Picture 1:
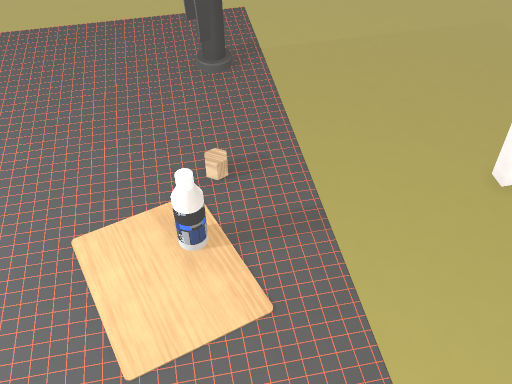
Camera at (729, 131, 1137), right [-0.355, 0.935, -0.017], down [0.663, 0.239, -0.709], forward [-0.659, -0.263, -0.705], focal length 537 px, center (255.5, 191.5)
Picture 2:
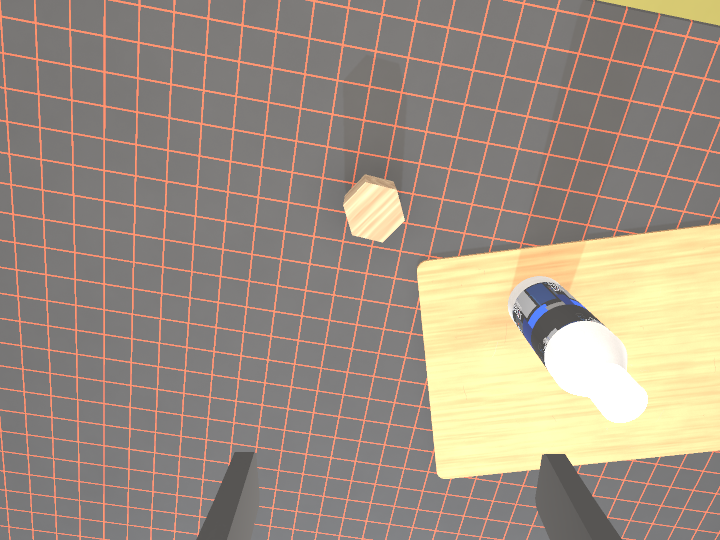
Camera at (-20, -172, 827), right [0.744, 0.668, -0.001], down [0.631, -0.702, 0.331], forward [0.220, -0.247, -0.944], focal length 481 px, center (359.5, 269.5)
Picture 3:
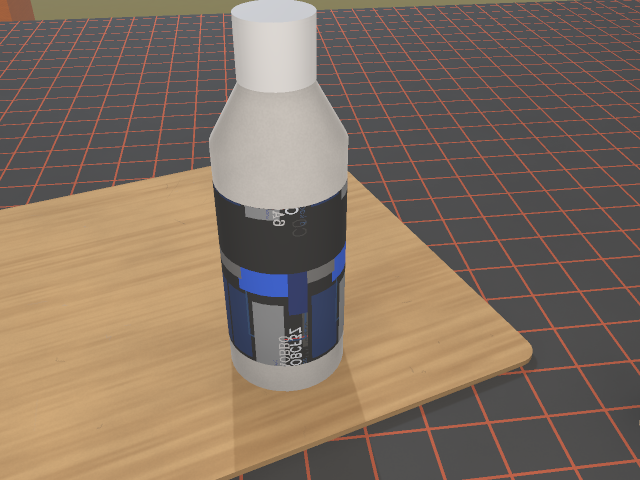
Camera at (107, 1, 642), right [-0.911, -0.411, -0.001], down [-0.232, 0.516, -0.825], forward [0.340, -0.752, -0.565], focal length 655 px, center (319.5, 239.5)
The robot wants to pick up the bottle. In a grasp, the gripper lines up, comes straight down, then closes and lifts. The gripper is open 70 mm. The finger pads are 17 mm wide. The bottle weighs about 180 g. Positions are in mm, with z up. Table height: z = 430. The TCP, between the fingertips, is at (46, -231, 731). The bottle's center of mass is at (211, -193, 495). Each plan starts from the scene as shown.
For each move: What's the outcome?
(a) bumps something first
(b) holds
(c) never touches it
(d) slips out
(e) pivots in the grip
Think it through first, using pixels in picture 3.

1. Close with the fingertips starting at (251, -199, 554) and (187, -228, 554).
Open fingertips: (191, 70) and (375, 71)
Their height above the table: 124 mm
Way in: clear.
The fingers overlap it by 28 mm from their tips.
They meet a corner or a slope.
That's too steep for friction to hold.
Answer: d

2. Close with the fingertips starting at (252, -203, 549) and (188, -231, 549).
Open fingertips: (195, 80) and (375, 80)
Their height above the table: 119 mm
Way in: clear.
The fingers overlap it by 4 mm from their tips.
They meet a corner or a slope.
That's too steep for friction to hold.
Answer: d

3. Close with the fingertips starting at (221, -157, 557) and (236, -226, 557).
Open fingertips: (195, 117) and (259, 47)
Their height above the table: 127 mm
Way in: clear.
The fingers overlap it by 25 mm from their tips.
They meet a corner or a slope.
That's too steep for friction to hold.
Answer: d

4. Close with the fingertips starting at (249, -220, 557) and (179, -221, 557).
Open fingertips: (224, 47) and (391, 71)
Their height above the table: 127 mm
Way in: clear.
Between the pads: nothing. They close 5 mm to the side of it.
Answer: c

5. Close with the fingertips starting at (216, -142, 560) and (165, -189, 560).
Open fingertips: (179, 131) and (400, 102)
Their height above the table: 130 mm
Way in: clear.
Between the pads: nothing. They close 12 mm to the side of it.
Answer: c
